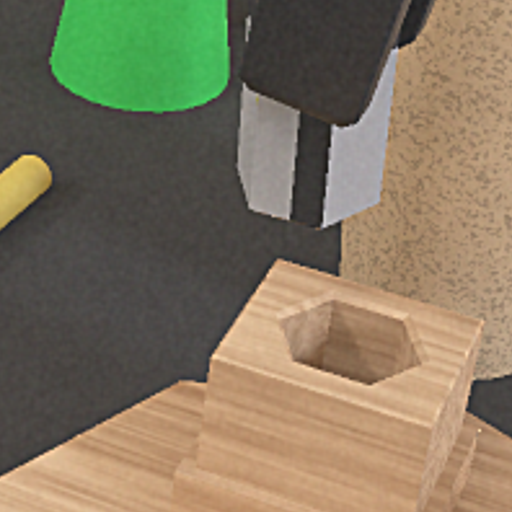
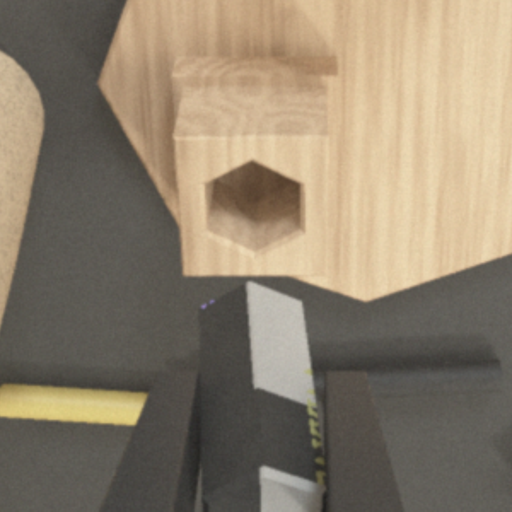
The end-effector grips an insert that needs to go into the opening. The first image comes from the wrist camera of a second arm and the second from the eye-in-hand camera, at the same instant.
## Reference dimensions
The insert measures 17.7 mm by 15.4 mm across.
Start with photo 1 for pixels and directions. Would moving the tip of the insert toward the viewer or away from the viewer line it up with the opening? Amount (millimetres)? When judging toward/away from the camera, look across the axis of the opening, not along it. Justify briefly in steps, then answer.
Photo 1: tip at (306, 189), opening at (350, 336)
Photo 2: tip at (250, 323), opening at (252, 209)
Let g be the gap along the axis, d the offset away from photo 1's camera, and s the offset to the right in photo 1
s ≈ -8.1 mm
In photo 1 it looks 16.4 mm out along the axis: 0.82 g + 0.57 d + 0.01 s = 16.4
In photo 2 it looks 1.1 mm across the axis (right is positive): -0.95 d - 0.31 s = 1.1
Solving: g = 19.1 mm, d = 1.5 mm
So: Toward, 1.5 mm
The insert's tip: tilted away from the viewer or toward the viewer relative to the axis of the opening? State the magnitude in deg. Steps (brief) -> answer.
If it were straight, the insert would be seen about 59° from end-on
It's seen about 54° from end-on
Its tail end leans 59 - 54 = 5° toward the viewer, so its tip points away from the viewer
So: Away, 5°
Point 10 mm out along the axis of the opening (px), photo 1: (362, 270)
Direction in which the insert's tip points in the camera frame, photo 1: [0.05, 0.82, 0.57]
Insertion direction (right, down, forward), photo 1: [-0.02, 0.86, 0.52]
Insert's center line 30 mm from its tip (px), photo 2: (262, 479)
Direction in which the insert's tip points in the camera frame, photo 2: [-0.10, -0.49, 0.87]
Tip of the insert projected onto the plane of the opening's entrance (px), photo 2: (256, 250)
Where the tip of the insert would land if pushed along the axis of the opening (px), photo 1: (286, 318)
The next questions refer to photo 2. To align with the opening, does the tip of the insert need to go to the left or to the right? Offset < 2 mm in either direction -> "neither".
neither
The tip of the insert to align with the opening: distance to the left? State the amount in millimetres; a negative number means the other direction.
1.0
